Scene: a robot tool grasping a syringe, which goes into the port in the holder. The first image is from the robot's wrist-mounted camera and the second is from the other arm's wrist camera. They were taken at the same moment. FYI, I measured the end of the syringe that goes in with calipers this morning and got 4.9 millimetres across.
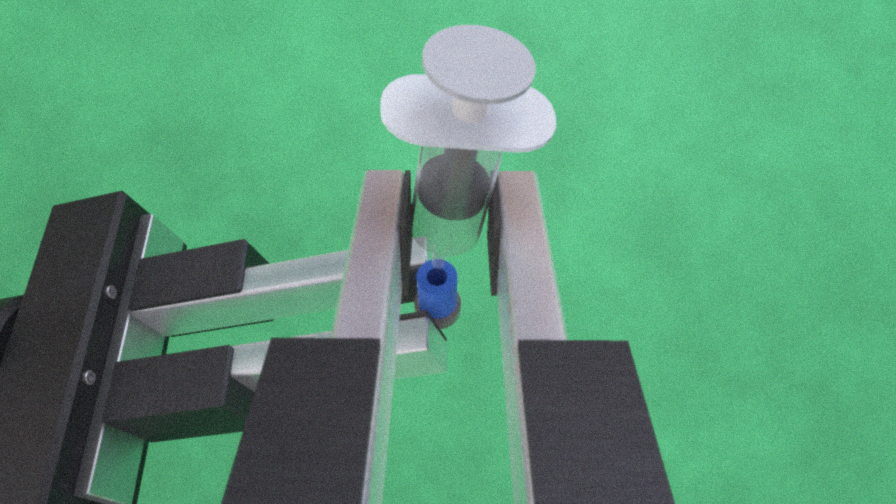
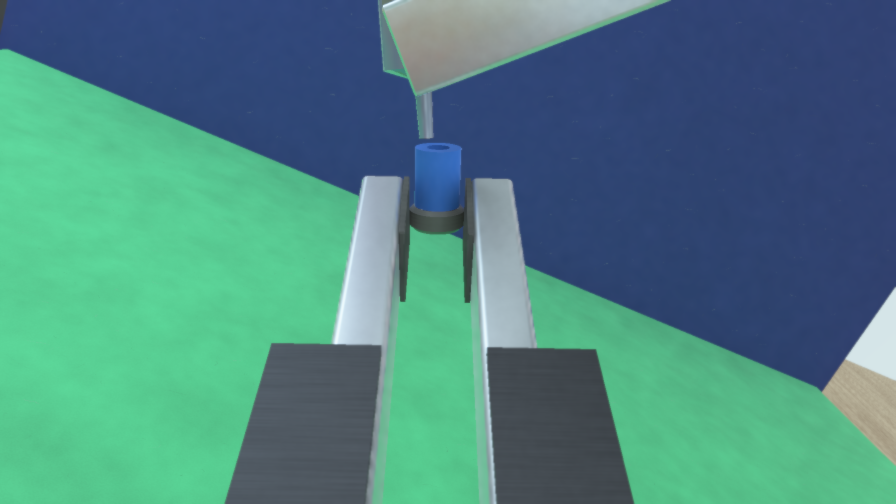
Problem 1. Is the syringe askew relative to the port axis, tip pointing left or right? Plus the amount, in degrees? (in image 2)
right, 4.7°
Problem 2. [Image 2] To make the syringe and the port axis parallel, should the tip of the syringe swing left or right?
left
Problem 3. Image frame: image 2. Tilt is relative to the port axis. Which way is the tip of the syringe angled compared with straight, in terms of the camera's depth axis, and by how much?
Toward the camera, 7.5°
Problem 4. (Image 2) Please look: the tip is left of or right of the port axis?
left
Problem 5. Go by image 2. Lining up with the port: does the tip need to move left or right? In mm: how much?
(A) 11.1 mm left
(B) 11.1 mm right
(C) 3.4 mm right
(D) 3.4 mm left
C
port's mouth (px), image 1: (436, 276)
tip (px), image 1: (437, 263)
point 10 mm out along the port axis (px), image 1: (436, 260)
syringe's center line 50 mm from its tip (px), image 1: (460, 154)
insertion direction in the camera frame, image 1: [0.01, 0.52, 0.86]
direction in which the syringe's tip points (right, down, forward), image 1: [-0.12, 0.58, 0.80]
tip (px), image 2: (426, 138)
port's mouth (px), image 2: (438, 147)
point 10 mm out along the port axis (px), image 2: (439, 112)
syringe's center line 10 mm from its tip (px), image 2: (424, 102)
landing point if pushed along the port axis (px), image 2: (426, 146)
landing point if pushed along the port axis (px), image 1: (437, 267)
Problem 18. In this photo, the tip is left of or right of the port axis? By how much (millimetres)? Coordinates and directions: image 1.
right, 0.4 mm
